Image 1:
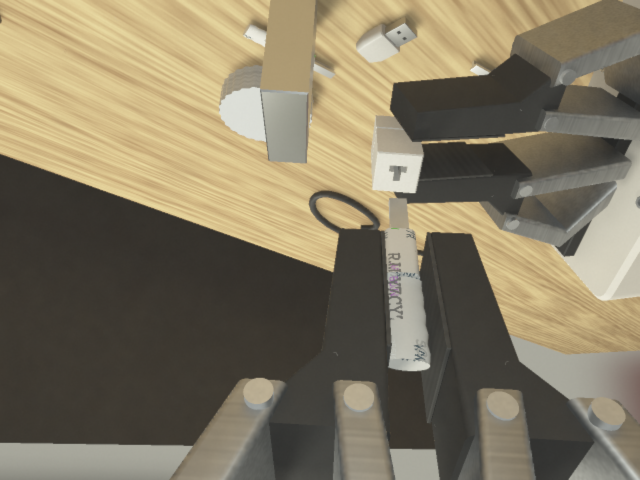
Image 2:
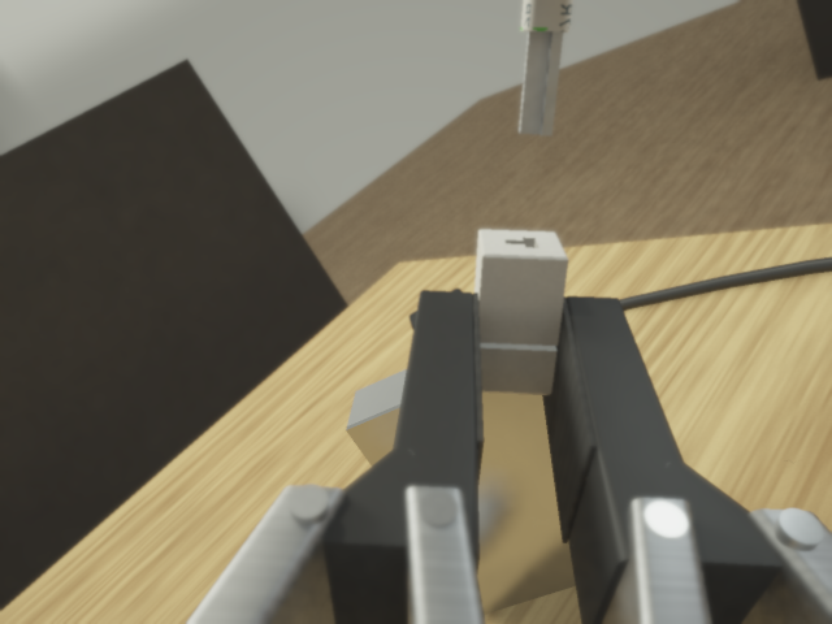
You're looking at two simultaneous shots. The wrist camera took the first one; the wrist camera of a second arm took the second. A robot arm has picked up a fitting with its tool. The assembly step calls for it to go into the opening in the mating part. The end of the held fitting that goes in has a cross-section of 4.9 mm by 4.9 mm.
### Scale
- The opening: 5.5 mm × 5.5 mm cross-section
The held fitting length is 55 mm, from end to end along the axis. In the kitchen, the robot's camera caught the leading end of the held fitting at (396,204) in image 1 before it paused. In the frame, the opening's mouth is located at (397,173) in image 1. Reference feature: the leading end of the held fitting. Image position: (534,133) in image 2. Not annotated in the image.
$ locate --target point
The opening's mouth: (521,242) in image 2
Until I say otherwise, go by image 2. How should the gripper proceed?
Twist the fitting 3° clockwise, as seen from its back end. Move the fitting 1 mm toward the viewer. Then guide it straight in.
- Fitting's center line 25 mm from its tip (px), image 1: (400,263)
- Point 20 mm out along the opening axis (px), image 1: (401,210)
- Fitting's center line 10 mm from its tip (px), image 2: (540,67)
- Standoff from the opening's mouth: 18 mm
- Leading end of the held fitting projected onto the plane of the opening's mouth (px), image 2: (523,240)
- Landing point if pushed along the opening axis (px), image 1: (393,171)
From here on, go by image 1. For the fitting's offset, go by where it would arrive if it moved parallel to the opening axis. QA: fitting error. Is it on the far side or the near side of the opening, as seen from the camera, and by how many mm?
Near side, 1 mm
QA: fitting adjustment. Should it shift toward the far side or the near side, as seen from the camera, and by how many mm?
Far side, 1 mm
